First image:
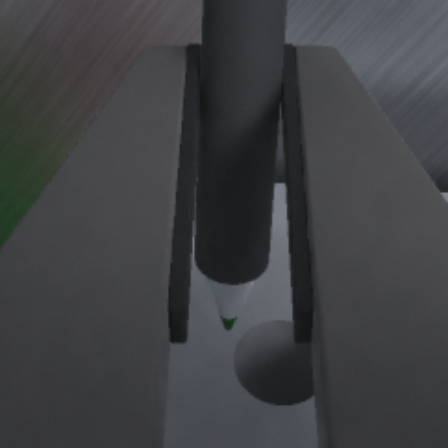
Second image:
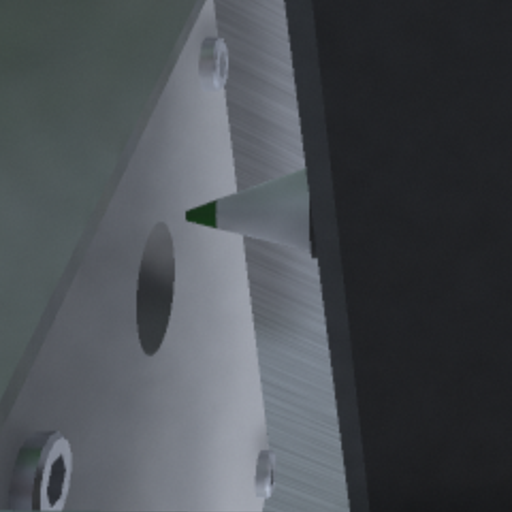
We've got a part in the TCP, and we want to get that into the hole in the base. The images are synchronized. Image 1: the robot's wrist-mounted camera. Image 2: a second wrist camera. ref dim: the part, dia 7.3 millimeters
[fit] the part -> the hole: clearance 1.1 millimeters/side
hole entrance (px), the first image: (280, 361)
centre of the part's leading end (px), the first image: (228, 327)
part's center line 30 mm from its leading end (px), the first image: (241, 66)
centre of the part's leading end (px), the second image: (186, 215)
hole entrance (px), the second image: (156, 287)
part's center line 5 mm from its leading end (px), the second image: (257, 211)
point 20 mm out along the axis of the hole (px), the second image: (429, 280)
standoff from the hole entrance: 2.4 mm
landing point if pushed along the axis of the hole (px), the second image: (152, 216)
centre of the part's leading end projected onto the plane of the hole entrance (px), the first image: (227, 344)
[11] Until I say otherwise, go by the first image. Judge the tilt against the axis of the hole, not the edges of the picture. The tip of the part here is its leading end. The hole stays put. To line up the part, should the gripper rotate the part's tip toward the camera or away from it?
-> Rotate the tip 5° away from the camera.
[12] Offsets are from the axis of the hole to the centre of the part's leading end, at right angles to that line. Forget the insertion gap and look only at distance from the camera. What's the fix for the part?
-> Move it toward the camera.
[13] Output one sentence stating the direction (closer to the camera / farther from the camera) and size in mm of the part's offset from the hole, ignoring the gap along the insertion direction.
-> The part is 1.5 mm farther from the camera.
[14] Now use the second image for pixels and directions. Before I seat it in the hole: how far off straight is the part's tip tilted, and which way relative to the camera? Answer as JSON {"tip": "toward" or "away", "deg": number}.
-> {"tip": "toward", "deg": 4}
